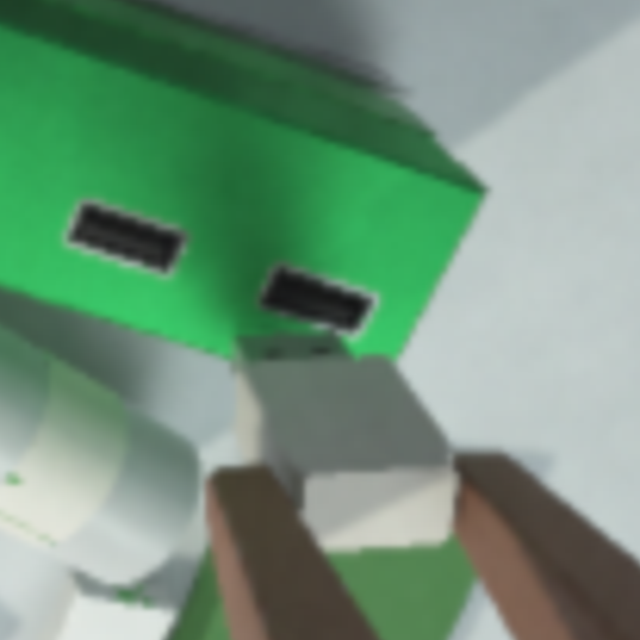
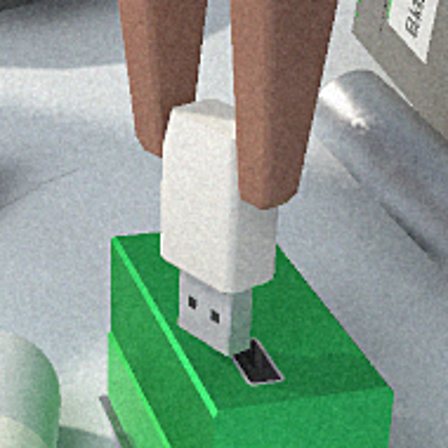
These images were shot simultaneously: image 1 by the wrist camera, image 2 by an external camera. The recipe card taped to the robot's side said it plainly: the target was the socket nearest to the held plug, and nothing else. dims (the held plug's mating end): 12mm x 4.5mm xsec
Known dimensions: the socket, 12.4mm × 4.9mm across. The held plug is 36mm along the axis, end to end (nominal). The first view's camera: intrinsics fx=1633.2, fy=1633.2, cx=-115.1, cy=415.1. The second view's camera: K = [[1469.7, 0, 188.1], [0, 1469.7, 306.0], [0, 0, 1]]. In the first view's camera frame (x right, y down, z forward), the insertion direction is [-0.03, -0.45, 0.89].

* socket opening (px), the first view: (317, 300)
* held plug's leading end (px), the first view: (283, 350)
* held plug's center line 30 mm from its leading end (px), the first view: (359, 478)
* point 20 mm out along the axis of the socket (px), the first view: (368, 375)
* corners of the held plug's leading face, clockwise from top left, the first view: (232, 335), (337, 329), (334, 365), (230, 371)
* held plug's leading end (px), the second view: (213, 337)
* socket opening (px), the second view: (252, 361)
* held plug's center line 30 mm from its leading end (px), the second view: (221, 157)
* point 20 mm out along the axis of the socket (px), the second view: (259, 245)
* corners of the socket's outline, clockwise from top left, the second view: (225, 343), (254, 339), (281, 379), (251, 383)
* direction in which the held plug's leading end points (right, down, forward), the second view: [-0.03, 0.88, 0.48]
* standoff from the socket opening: 3.6 mm
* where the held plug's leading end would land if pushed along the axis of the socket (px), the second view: (212, 357)
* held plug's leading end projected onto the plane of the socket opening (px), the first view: (276, 337)
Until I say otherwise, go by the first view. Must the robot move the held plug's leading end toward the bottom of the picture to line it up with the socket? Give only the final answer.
no
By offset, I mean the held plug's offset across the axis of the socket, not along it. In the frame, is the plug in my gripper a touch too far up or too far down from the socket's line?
down
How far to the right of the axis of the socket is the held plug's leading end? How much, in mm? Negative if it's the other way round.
-4.3
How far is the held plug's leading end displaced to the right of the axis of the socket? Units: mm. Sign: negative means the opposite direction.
-4.3
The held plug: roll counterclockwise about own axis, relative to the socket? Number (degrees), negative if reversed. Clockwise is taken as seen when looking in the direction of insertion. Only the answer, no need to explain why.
+23
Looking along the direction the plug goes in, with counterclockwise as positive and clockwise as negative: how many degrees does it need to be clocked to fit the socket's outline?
-23°
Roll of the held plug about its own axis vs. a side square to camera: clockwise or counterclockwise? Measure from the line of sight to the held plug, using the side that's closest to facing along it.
clockwise
